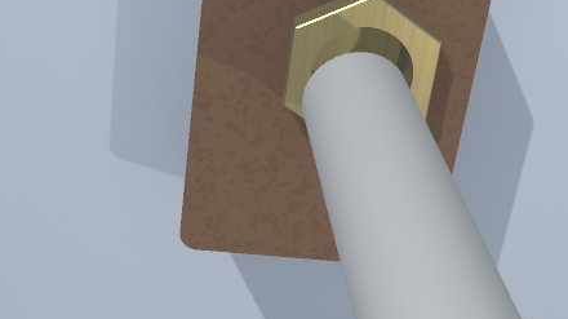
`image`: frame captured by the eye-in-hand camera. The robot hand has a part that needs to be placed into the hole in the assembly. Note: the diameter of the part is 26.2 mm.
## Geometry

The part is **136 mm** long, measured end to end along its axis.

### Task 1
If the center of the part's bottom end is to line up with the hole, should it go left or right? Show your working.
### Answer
Tip at x=355, y=100, hole at x=362, y=75
Gap along the axis ≈ 15.0 mm
Pushed straight in, it lands at x=348, y=77
Its miss has a component of 13.4 px left
Scale that way ≈ 3.88 px/mm
Offset = 13.4 / 3.88 = 3.5 mm
=> Right

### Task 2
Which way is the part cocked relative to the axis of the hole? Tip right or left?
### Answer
Left

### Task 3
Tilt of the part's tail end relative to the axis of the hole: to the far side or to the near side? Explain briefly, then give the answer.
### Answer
If it were straight, the part would be seen about 25° from end-on
It's seen about 30° from end-on
Its tail end leans 30 - 25 = 5° to the far side, so its tip points to the near side
=> Far side

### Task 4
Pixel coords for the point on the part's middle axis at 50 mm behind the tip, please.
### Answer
x=399, y=222

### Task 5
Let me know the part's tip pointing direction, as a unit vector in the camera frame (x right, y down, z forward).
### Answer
[-0.11, -0.46, 0.88]

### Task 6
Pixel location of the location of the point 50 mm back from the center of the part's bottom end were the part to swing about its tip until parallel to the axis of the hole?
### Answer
x=384, y=206
